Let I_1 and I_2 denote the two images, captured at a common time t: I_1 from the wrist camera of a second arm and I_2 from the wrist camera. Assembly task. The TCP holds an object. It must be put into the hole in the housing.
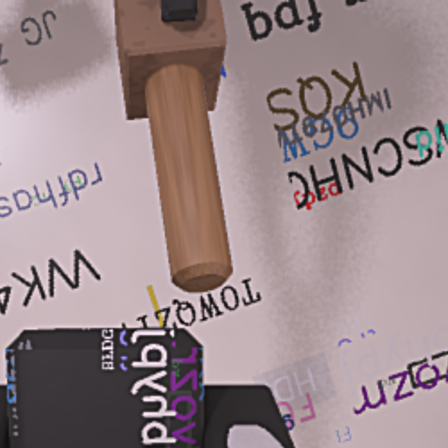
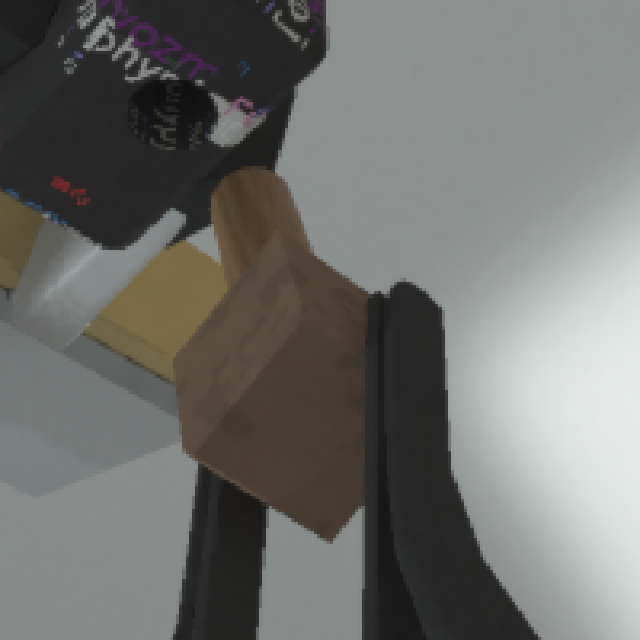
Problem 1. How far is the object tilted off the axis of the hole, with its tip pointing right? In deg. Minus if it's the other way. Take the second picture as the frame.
-6
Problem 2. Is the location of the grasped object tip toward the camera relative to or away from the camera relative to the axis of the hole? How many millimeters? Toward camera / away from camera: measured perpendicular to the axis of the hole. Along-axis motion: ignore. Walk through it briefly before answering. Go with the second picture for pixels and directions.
The second picture: tip at [250, 202], hole at [172, 115]
The first picture: tip at [203, 284], hole at [125, 328]
Let g be the gap along the axis, d the offset away from the second picture's camera, and s the offset to the right in the second picture
s ≈ 9.2 mm
In the second picture it looks 8.6 mm out along the axis: 0.61 g + 0.79 d - 0.04 s = 8.6
In the first picture it looks 6.2 mm out along the axis: 1.0 g = 6.2
Solving: g = 6.2 mm, d = 6.6 mm
Answer: Away, 6.6 mm
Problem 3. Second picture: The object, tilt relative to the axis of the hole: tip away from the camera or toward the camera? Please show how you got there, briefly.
If it were straight, the object would be seen about 41° from end-on
It's seen about 22° from end-on
Its tail end leans 41 - 22 = 19° toward the camera, so its tip points away from the camera
Answer: Away
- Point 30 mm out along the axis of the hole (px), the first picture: [122, 108]
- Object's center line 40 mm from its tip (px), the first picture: [167, 43]
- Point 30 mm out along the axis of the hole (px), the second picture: [150, 310]
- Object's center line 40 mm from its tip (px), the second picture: [301, 375]
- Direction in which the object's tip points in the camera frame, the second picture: [-0.19, -0.23, 0.95]
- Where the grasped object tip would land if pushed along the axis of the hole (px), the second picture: [251, 166]
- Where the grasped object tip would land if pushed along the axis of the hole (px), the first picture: [203, 327]
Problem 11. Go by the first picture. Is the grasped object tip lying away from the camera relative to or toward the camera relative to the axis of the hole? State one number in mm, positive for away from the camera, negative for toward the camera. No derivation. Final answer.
0.6
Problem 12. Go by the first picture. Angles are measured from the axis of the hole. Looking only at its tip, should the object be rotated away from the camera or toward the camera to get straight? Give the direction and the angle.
Away from the camera, 19°
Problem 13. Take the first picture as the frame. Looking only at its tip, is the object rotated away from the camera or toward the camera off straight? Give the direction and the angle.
Toward the camera, 19°
